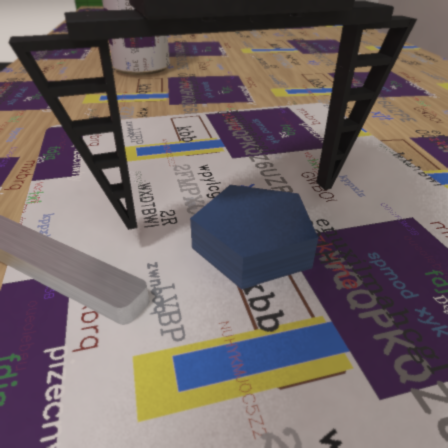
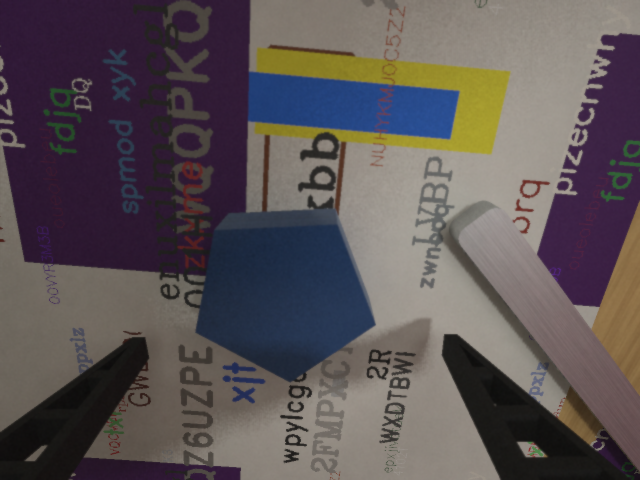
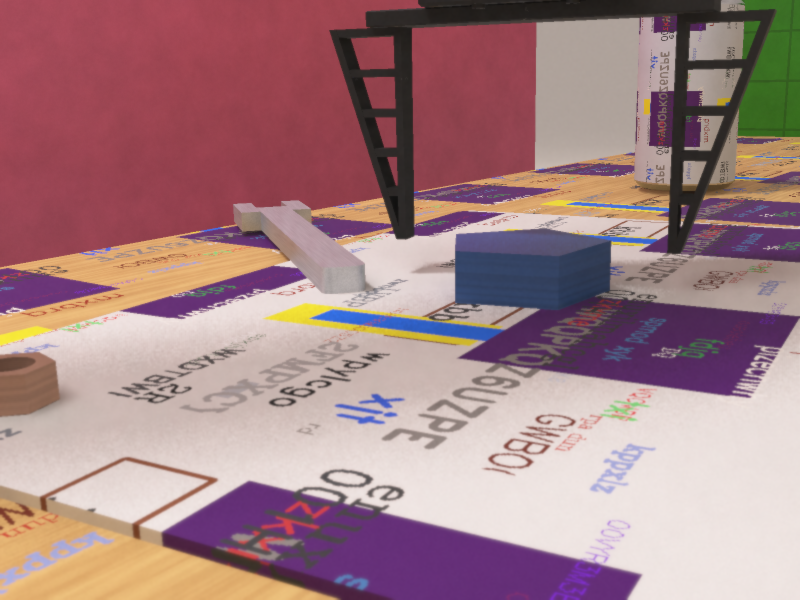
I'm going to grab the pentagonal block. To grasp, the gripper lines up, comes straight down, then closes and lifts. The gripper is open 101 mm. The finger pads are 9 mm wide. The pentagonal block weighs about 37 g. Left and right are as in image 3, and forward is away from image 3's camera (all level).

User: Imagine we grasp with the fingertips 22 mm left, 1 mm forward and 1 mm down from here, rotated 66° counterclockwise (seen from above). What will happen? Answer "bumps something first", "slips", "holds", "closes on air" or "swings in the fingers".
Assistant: slips
